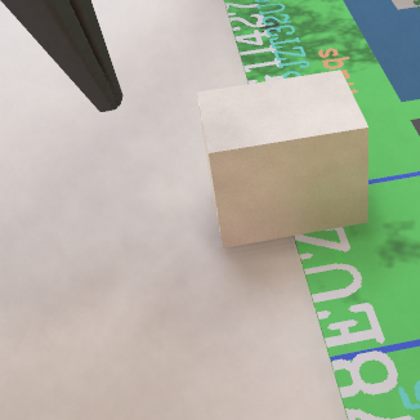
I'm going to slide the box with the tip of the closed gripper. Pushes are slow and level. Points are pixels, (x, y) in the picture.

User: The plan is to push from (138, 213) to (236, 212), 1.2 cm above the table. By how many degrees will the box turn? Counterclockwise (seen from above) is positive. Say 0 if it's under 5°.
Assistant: 10
